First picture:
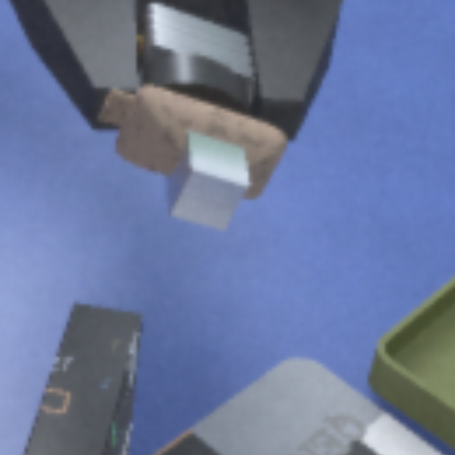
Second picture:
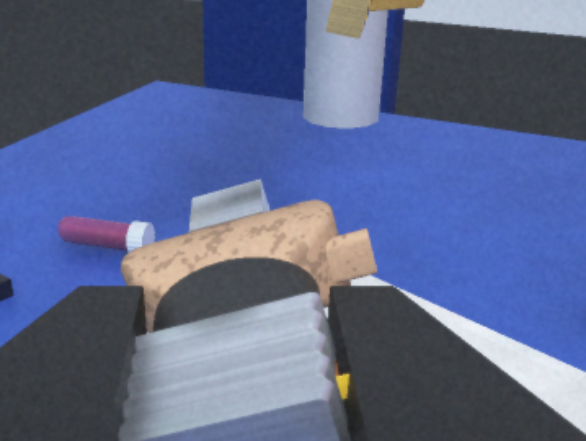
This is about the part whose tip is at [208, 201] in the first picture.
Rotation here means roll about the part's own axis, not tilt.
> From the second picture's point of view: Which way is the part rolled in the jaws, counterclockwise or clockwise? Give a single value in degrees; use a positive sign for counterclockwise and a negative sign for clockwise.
16.8

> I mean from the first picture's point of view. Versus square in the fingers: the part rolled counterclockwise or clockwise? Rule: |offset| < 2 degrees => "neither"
clockwise

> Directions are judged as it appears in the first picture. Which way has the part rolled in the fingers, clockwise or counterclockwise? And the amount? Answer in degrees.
clockwise, 16.8 degrees

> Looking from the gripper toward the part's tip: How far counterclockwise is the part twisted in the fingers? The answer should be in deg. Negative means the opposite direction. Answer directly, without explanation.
16.8
